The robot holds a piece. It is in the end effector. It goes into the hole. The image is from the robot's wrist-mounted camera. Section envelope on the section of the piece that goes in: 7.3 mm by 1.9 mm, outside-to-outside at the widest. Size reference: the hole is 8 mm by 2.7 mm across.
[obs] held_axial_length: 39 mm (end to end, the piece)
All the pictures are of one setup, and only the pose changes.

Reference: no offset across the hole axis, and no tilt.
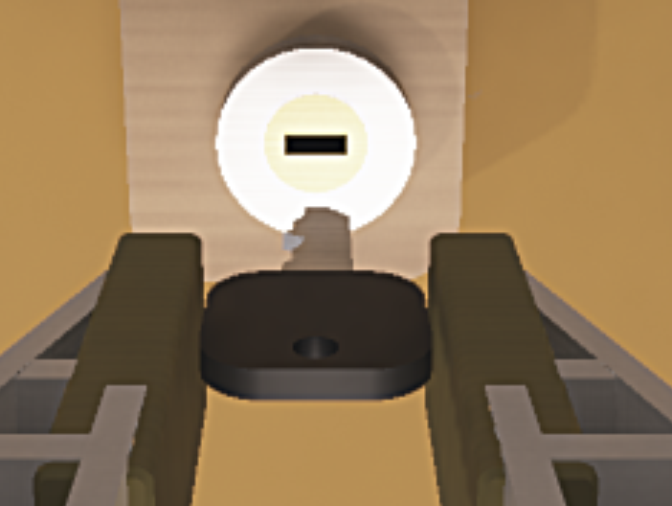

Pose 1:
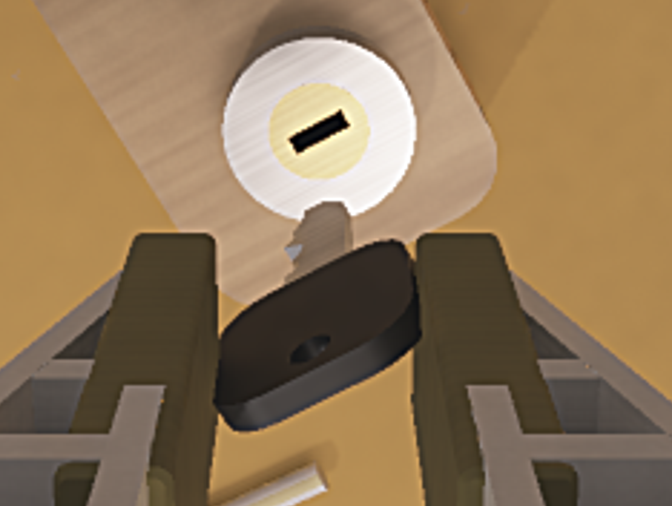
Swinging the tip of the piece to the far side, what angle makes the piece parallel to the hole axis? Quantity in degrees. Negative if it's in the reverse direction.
0
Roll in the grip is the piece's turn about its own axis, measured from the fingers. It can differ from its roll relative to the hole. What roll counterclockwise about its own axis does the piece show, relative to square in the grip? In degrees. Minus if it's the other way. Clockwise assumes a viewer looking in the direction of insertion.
29
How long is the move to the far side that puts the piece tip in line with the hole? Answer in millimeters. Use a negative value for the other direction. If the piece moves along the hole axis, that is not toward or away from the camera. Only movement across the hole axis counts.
-0.1
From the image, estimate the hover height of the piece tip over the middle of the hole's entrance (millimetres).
28.6

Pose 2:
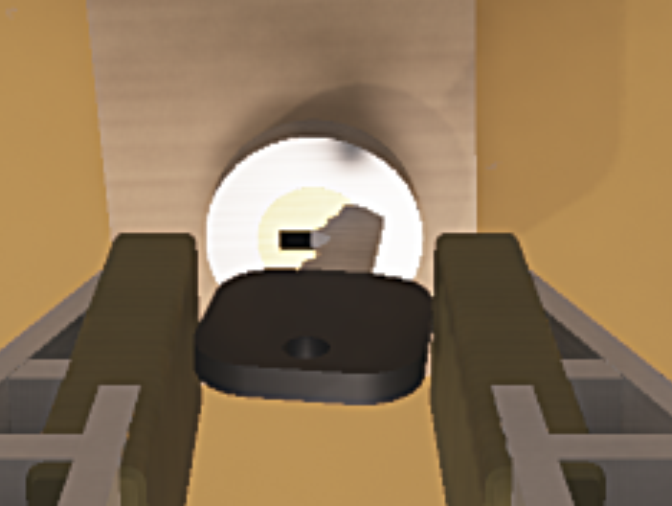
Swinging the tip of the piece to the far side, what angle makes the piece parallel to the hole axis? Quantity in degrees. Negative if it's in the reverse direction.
1
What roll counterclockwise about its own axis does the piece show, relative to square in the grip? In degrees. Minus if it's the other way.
0
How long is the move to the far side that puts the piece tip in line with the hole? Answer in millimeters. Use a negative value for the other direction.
6.2
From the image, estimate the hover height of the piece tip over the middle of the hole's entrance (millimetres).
6.6

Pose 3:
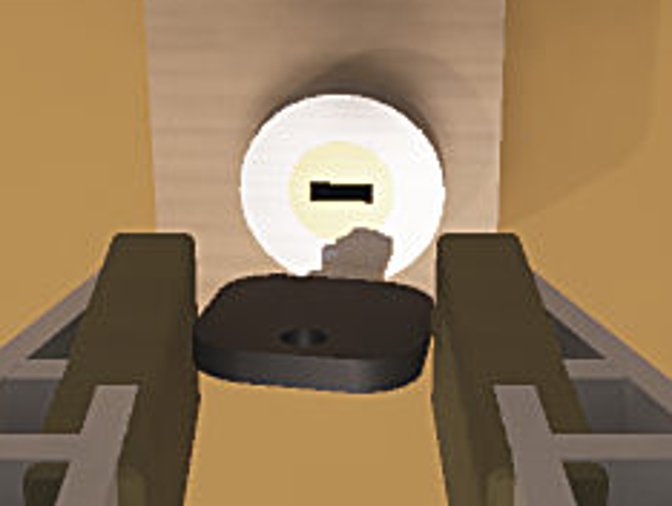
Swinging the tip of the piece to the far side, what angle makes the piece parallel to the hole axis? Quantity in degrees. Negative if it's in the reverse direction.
-5
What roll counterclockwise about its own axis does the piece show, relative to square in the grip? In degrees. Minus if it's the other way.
-1
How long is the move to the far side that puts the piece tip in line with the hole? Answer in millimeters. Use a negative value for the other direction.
2.4
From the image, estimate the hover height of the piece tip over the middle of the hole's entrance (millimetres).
17.2

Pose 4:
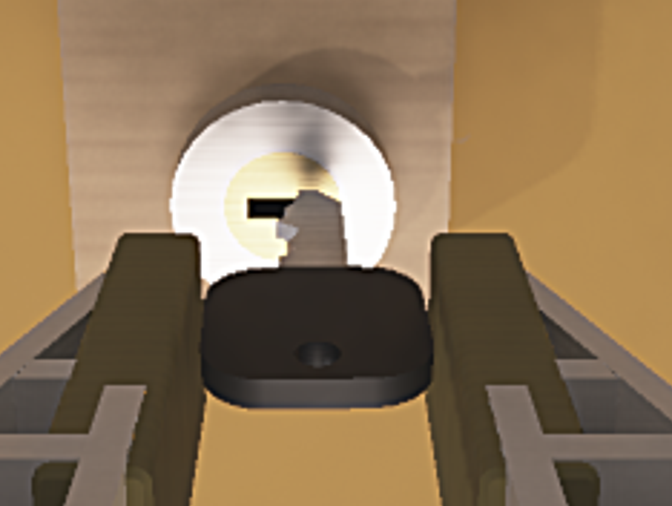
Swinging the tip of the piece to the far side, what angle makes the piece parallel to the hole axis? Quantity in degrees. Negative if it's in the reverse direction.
3
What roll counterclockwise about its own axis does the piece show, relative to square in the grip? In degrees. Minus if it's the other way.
0
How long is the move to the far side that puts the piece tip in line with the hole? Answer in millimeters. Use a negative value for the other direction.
2.4
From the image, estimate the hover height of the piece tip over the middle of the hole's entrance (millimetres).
2.9

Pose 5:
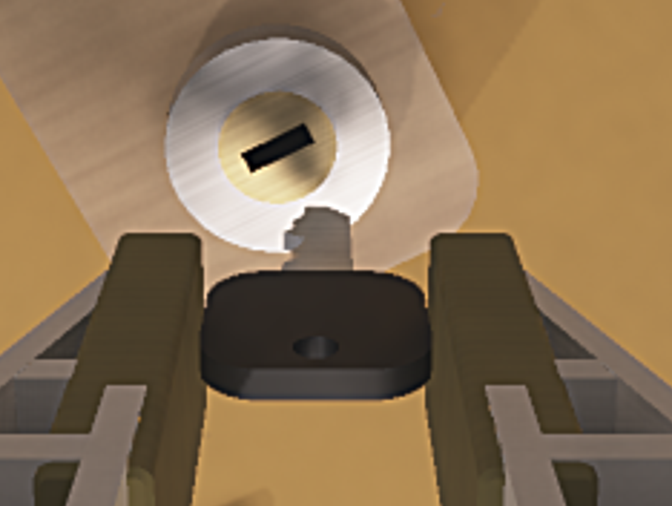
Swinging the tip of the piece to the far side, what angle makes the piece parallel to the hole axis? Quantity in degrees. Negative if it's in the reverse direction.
-1
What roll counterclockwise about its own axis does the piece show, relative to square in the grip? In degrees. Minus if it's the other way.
0
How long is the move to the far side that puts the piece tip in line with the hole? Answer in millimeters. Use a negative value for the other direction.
-6.4
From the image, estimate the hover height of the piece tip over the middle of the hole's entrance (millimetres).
4.7

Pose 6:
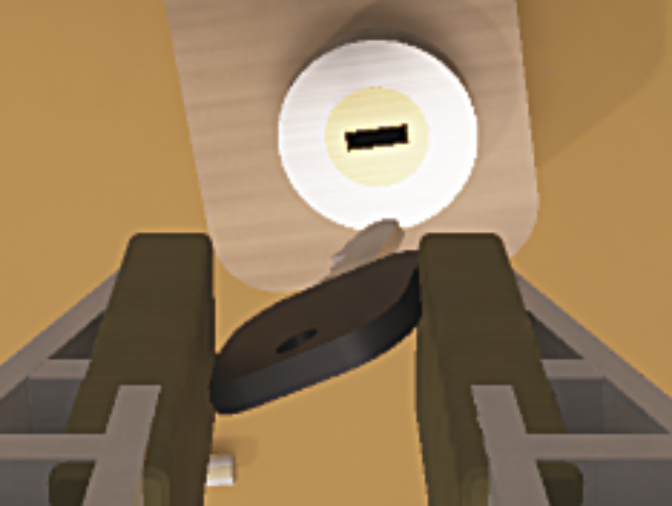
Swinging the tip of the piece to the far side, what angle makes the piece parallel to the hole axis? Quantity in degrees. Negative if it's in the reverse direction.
-2
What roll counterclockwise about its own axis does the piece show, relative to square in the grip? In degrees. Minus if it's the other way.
27
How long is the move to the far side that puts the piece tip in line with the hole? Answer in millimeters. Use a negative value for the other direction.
-3.3
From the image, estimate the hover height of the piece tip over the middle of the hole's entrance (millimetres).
23.8

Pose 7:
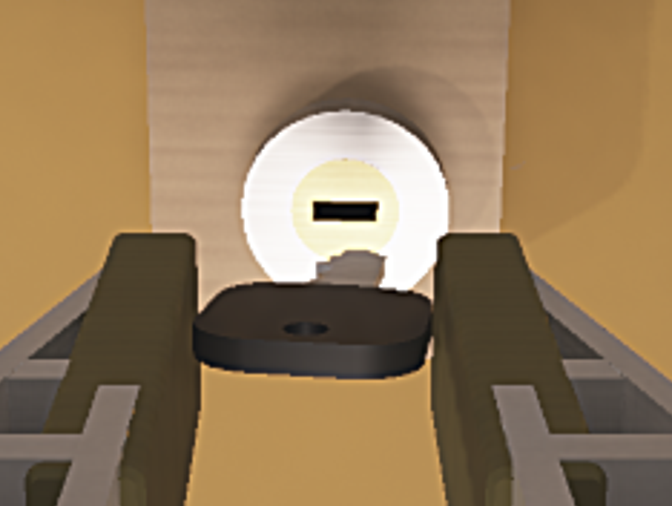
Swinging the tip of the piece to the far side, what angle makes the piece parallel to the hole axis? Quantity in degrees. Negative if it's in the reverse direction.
-7
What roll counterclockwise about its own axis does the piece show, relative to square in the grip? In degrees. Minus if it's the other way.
-1
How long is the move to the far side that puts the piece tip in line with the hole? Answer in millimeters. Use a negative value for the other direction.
-0.3
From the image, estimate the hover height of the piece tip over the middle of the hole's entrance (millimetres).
15.2
